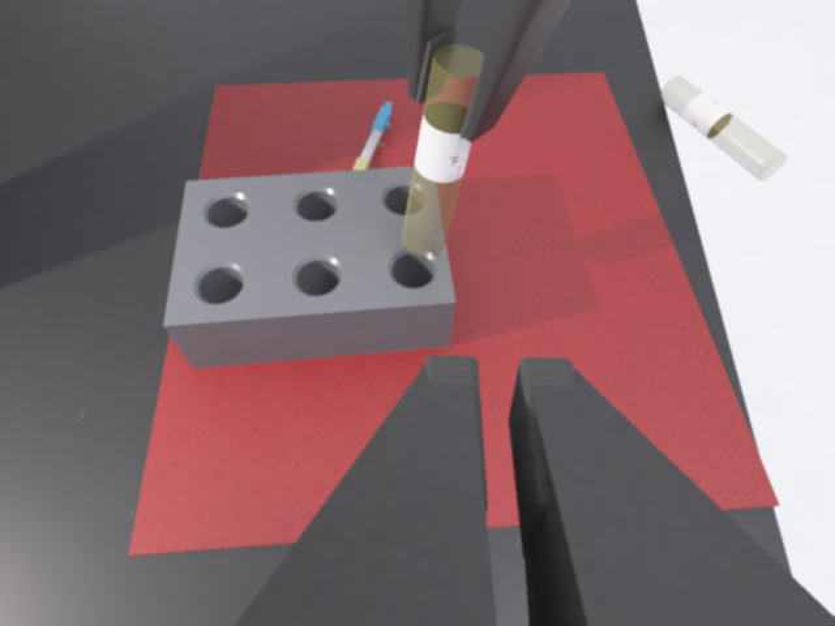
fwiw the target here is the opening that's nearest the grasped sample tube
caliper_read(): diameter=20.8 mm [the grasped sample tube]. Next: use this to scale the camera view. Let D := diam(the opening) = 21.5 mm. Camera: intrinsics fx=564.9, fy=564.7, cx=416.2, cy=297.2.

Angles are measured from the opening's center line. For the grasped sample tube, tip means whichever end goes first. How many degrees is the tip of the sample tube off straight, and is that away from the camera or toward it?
5°, toward the camera
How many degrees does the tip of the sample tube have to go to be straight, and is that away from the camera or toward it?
5°, away from the camera
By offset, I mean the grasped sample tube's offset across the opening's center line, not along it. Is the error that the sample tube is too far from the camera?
Yes
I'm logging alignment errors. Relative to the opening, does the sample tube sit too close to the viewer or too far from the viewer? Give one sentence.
It sits too far from the viewer.
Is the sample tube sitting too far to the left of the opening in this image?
No
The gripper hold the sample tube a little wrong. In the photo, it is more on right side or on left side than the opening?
Right side
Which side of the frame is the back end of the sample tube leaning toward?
Right
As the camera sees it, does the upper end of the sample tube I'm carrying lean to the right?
Yes
